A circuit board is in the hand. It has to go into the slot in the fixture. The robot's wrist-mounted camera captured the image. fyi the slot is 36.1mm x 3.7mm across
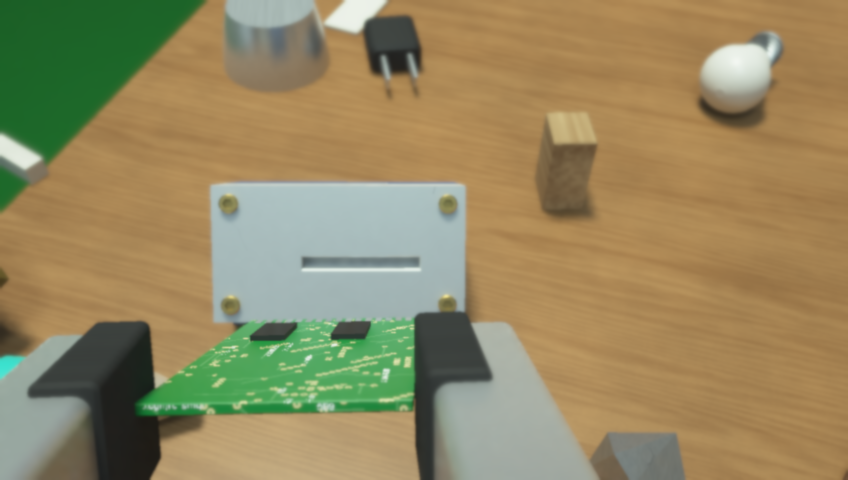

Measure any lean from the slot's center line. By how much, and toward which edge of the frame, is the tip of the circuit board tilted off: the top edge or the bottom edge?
2° toward the bottom edge
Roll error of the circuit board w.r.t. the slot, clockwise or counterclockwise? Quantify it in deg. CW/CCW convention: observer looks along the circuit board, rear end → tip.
counterclockwise, 1°
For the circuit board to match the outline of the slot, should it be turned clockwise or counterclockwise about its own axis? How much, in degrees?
clockwise, 1°
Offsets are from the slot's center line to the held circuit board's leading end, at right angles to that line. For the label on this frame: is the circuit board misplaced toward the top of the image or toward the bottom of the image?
Bottom
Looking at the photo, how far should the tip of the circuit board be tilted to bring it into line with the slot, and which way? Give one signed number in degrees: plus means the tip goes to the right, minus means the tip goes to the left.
-2°
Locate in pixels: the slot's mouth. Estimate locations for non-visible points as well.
x=361, y=263
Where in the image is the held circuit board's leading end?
x=335, y=322
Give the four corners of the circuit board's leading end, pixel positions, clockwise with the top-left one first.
x=251, y=319, x=418, y=317, x=419, y=324, x=252, y=327
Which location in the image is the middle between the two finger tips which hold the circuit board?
x=287, y=387
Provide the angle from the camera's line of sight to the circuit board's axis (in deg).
12°
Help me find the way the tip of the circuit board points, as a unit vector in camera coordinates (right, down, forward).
[0.00, -0.06, 1.00]
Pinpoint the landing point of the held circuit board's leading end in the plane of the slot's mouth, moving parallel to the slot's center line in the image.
x=355, y=267
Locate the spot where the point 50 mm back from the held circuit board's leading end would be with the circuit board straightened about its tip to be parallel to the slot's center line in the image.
x=308, y=395
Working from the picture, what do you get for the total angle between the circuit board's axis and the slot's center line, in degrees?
3°
